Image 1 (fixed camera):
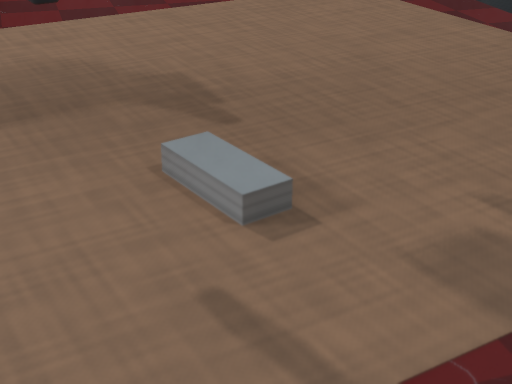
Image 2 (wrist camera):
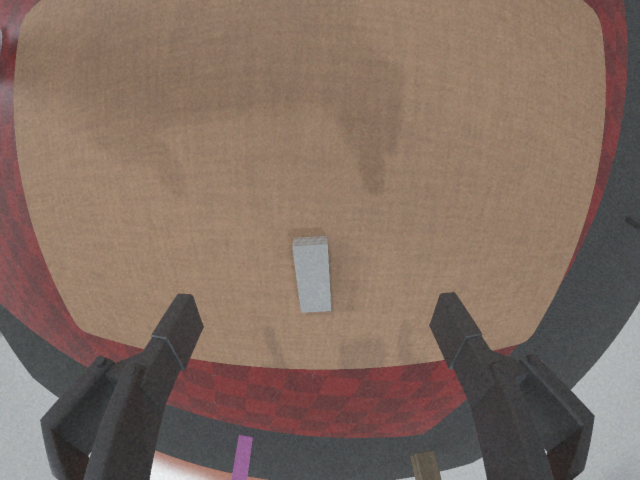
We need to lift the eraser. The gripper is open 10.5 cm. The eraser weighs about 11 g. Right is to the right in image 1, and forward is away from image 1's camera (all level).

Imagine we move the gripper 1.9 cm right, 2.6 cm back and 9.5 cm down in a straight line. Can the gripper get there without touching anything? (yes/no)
no
